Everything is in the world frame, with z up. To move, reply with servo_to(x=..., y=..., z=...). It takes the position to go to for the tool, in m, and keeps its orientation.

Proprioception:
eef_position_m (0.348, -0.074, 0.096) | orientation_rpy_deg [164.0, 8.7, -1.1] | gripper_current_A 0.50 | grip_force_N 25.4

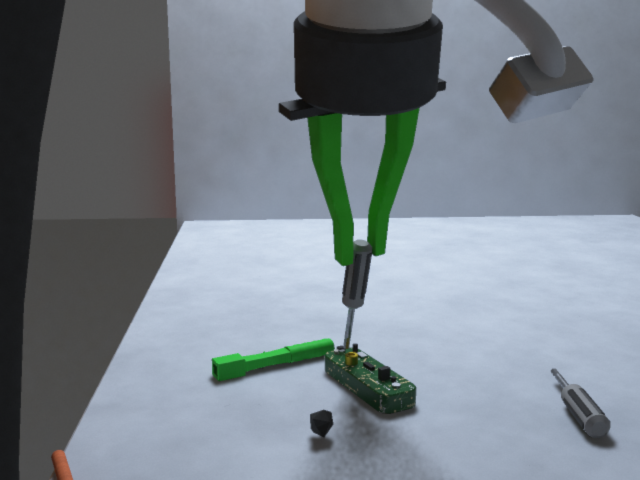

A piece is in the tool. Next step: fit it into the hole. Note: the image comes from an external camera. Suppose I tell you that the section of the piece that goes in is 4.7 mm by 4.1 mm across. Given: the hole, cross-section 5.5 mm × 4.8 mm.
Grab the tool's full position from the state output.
(0.348, -0.074, 0.096)
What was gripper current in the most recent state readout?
0.50 A
